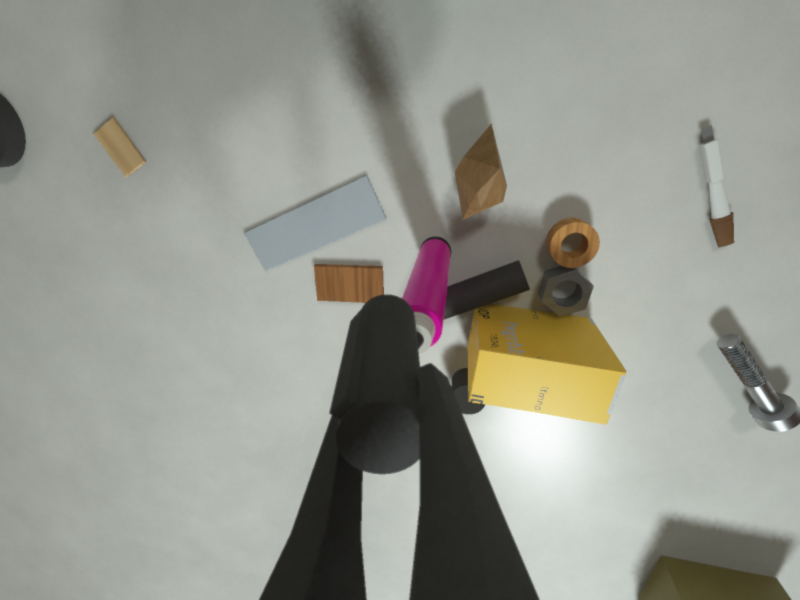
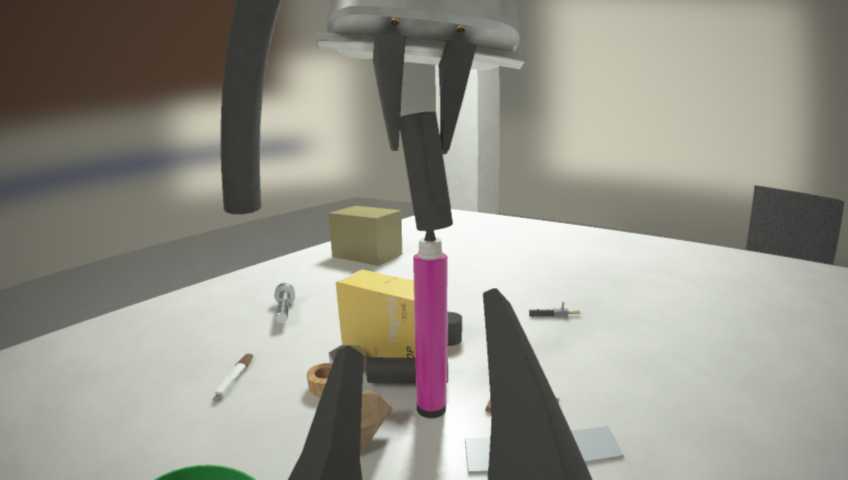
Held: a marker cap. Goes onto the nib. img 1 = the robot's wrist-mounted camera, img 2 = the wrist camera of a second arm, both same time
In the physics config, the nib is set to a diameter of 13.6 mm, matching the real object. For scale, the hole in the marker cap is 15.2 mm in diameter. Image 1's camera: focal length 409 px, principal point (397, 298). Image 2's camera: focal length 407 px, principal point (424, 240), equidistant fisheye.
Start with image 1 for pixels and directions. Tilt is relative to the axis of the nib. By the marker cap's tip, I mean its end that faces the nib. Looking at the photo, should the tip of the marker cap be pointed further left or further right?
It should be pointed further right.
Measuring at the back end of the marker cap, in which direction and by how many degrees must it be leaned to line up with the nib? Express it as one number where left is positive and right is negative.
+9°
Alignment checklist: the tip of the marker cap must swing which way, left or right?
right
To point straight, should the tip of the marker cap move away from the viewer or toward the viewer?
toward
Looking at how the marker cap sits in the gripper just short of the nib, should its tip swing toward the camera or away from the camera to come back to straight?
Its tip should swing 3° toward the camera.
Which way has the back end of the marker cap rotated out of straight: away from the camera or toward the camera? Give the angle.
Toward the camera, 3°
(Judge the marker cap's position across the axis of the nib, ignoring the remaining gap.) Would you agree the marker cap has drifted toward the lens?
Yes
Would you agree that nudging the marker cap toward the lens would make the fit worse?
Yes
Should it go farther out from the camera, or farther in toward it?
Farther out from the camera, 9.5 mm.
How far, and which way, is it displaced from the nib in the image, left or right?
11.2 mm left
